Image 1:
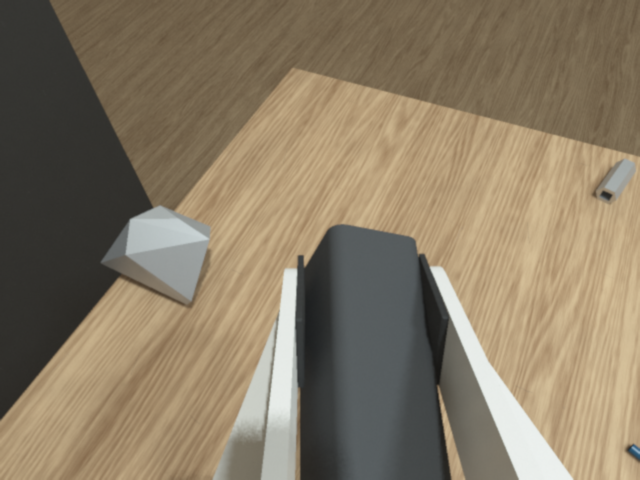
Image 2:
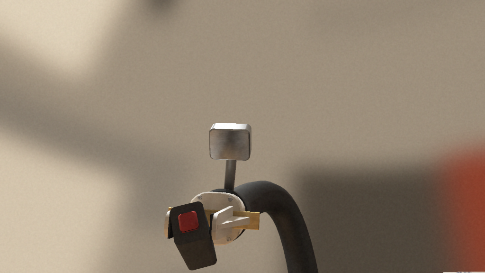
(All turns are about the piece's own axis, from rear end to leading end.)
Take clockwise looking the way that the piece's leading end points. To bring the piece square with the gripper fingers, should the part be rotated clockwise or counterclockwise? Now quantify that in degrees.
Counterclockwise, 19°
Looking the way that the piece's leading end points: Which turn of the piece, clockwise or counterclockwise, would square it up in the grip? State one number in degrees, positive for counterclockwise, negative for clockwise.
19
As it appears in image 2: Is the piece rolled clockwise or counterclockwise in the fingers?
Counterclockwise
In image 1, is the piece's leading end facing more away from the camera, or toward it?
Away
